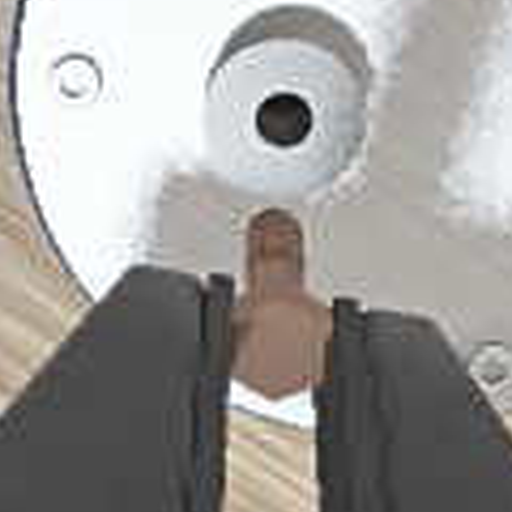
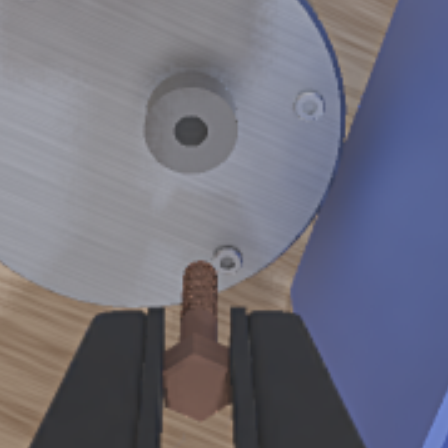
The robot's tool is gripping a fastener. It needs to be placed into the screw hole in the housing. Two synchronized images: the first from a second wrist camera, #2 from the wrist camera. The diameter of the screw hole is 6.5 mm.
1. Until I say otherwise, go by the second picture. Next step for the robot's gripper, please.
Swing the fastener's tail end 3° further from the camera, pivoting on its leading end. Shift the fastener 1.7 mm to the left and 1.9 mm nearer to the camera. Then push it straight in.
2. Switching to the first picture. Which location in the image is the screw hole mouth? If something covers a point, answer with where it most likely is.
(283, 120)
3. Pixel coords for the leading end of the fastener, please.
(274, 232)
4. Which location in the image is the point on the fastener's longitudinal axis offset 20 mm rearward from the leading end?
(277, 334)
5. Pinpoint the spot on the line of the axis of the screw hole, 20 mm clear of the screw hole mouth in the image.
(285, 177)
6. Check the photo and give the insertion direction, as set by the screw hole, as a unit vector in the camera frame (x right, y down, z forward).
[-0.02, -0.31, 0.95]
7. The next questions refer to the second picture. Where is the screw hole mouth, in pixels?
(190, 131)
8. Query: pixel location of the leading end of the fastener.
(200, 275)
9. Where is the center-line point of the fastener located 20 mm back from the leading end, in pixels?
(197, 370)
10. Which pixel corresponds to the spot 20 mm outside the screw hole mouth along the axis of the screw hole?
(190, 184)
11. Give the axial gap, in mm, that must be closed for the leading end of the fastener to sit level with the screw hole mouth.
42.2 mm
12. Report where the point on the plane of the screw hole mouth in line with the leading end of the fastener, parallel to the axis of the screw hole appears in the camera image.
(199, 140)
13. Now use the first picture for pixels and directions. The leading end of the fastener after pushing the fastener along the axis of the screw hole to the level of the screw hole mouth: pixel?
(272, 100)
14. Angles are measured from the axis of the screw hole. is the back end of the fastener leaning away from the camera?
yes
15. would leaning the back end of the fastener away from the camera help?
no
